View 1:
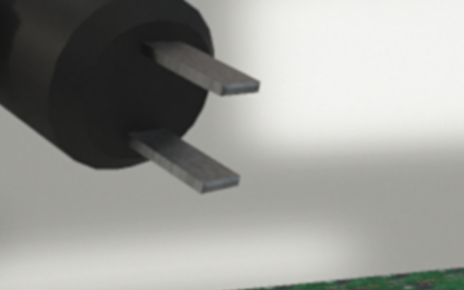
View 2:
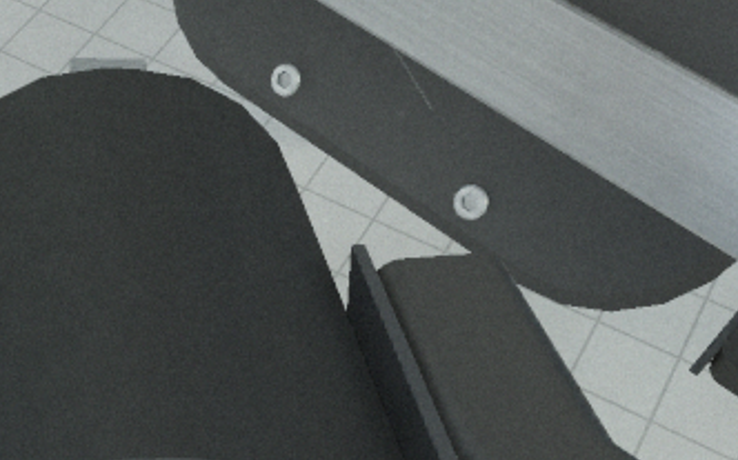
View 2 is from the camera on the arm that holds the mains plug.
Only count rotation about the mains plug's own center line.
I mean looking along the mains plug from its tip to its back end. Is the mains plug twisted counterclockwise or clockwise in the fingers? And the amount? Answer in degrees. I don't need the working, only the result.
counterclockwise, 5°
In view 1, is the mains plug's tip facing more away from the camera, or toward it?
toward
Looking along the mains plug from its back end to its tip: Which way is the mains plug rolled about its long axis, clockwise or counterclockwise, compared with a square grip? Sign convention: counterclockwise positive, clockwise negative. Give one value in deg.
-5
